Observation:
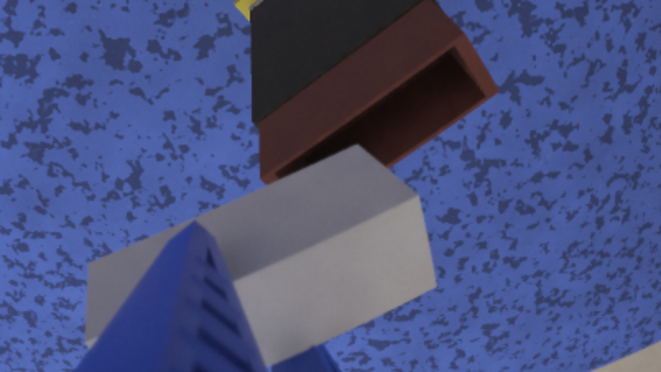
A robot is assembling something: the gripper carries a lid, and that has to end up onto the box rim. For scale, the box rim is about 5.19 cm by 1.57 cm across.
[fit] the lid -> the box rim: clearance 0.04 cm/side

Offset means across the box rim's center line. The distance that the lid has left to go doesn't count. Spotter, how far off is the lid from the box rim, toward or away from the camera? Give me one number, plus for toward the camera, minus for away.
-8.0 mm
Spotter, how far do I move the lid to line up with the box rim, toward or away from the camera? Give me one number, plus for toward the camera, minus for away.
+8.0 mm
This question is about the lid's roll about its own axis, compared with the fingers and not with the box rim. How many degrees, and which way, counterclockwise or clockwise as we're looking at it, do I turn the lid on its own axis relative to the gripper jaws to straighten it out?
20 degrees counterclockwise
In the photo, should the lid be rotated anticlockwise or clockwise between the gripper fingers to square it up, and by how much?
It should be rotated 20° anticlockwise between the fingers.
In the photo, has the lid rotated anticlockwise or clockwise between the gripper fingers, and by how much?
It has rotated 20° clockwise between the fingers.
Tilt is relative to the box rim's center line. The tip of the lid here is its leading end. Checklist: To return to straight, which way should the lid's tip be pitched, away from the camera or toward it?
The tip should be pitched 8° toward the camera.
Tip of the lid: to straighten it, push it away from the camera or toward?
Toward
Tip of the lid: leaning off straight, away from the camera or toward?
Away
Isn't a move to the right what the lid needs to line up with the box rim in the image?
Yes
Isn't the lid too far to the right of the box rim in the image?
No
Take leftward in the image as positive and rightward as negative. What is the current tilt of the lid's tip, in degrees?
16°
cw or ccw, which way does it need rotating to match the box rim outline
ccw
